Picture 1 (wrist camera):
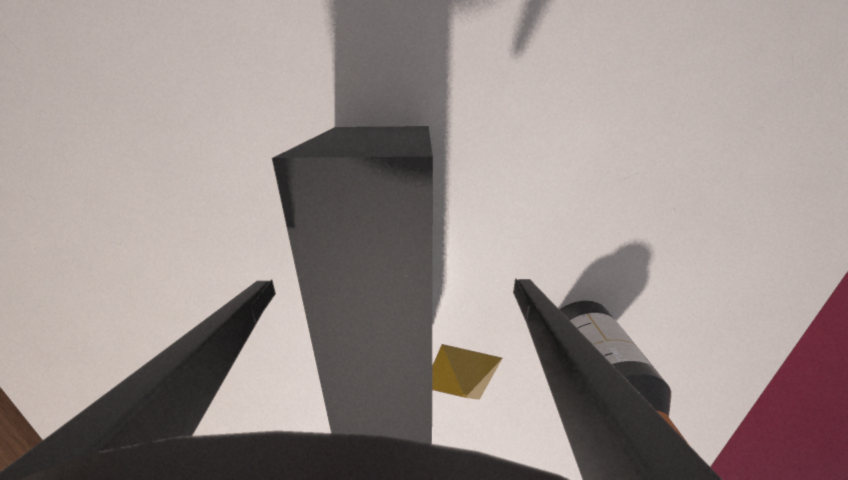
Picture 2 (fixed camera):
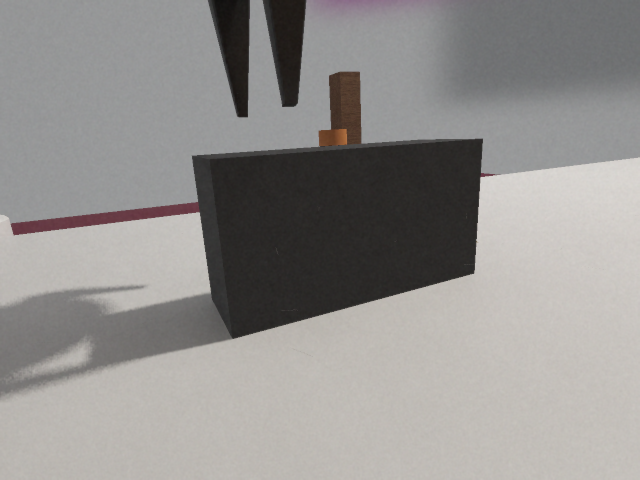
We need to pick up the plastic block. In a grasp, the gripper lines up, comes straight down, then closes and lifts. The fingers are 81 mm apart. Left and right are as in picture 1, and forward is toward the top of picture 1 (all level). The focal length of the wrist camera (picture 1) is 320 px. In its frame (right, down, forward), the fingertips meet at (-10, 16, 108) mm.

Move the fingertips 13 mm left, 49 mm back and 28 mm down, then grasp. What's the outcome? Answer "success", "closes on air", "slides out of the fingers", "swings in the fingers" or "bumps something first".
success

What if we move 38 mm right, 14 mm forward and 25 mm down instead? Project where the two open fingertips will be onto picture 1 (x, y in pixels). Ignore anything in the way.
(391, 220) and (598, 219)

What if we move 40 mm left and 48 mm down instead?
(232, 228) and (403, 227)

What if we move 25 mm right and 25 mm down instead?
(360, 251) and (558, 250)

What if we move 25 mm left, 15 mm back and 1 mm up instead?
(212, 323) and (439, 322)
